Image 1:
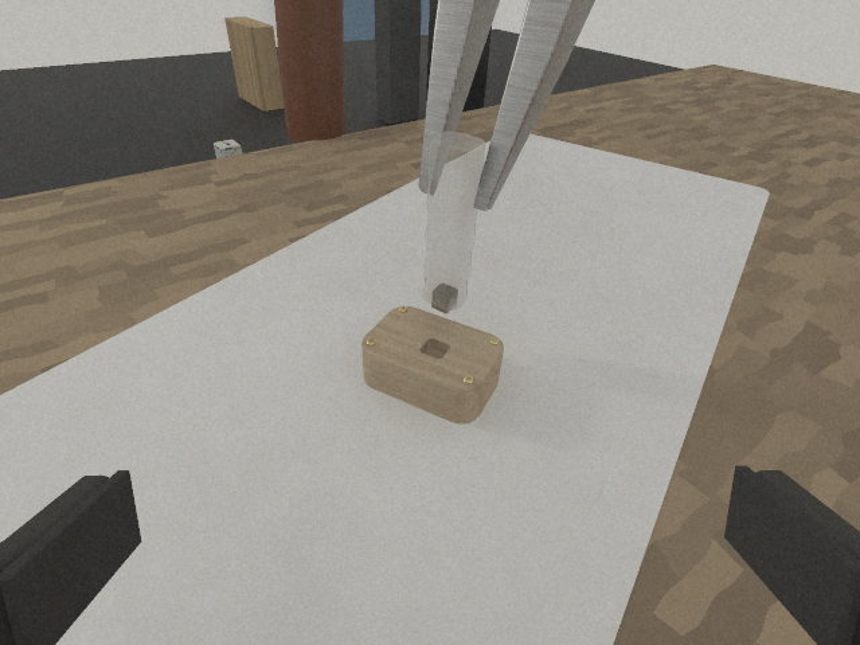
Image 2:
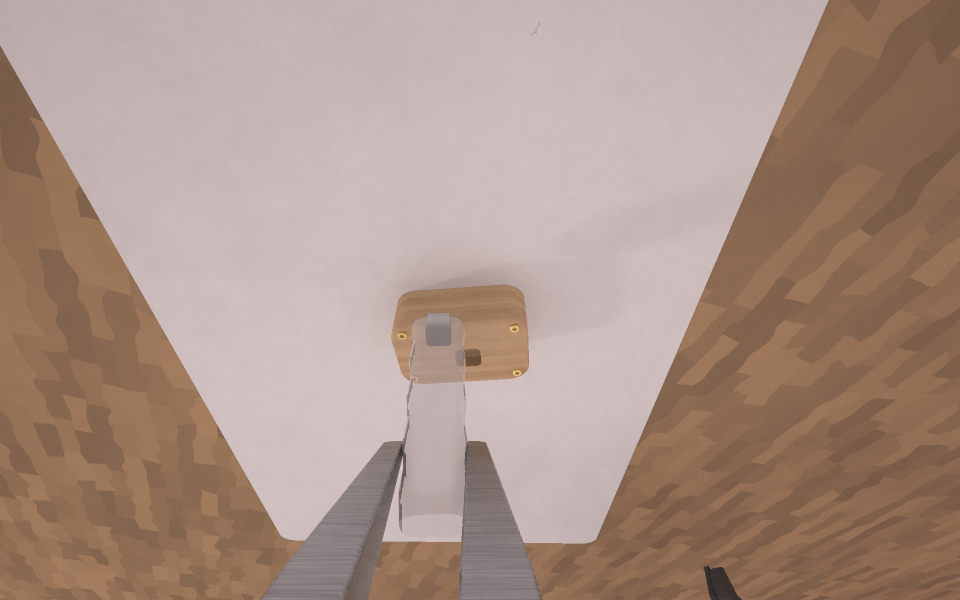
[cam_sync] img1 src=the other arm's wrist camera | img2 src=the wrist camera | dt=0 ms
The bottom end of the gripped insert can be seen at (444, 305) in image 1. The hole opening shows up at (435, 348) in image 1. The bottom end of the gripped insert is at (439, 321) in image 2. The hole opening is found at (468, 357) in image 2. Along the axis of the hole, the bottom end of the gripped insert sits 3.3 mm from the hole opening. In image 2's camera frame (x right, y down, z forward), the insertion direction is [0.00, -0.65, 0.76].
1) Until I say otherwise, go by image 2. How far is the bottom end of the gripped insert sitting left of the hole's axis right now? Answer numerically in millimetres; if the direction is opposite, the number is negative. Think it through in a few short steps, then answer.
Tip at (439, 321), hole at (468, 357)
Gap along the axis ≈ 3.3 mm
Pushed straight in, it lands at (439, 315)
Its miss has a component of 31.0 px left
Scale that way ≈ 2.41 px/mm
Offset = 31.0 / 2.41 = 12.9 mm
Answer: +12.9
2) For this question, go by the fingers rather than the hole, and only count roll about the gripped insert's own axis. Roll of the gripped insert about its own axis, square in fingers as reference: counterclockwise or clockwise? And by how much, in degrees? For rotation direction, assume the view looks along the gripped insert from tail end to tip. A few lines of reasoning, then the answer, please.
Across its tip, its midline runs from (427, 321) to (450, 321)
Square in the fingers, that would run from (427, 321) to (450, 320)
So it's rolled about 0°
Answer: 0 degrees
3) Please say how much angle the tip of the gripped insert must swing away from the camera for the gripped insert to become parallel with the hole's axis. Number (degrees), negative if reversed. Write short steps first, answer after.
Tip at (439, 321)
50 mm back along its center line: (435, 435)
If it were straight, that would be at (428, 431)
The difference has a component of 4.0 px away from the camera
At about 1.82 px/mm, that's 4.0 / 1.82 = 2.2 mm
Its tail end leans asin(2.2 / 50) = 3° that way, so its tip points towards the camera
Answer: +3
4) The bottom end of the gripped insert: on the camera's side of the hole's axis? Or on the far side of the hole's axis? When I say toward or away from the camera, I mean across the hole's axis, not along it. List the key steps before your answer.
Image 2: tip at (439, 321), hole at (468, 357)
Image 1: tip at (444, 305), hole at (435, 348)
Let g be the gap along the axis, d the offset away from image 2's camera, and s the offset to the right in image 2
s ≈ -12.8 mm
In image 2 it looks -14.0 mm out along the axis: 0.74 g + 0.67 d + 0.03 s = -14.0
In image 1 it looks 20.2 mm out along the axis: 0.75 g - 0.54 d - 0.37 s = 20.2
Solving: g = 3.3 mm, d = -24.0 mm
Answer: Camera's side
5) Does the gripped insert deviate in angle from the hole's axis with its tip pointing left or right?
Left
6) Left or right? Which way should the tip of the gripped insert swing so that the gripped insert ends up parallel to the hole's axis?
Right
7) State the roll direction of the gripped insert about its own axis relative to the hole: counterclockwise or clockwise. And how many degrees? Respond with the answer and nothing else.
Clockwise, 5 degrees
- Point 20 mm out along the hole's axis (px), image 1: (437, 311)
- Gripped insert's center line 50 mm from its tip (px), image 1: (452, 209)
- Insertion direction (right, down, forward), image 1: [-0.04, 0.79, 0.62]
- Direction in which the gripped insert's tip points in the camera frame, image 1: [-0.05, 0.75, 0.66]
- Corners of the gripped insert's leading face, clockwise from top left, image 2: (426, 313), (450, 312), (451, 328), (428, 329)
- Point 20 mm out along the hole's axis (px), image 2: (467, 395)
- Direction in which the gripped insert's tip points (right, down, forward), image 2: [-0.04, -0.69, 0.72]
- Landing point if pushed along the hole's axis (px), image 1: (443, 311)
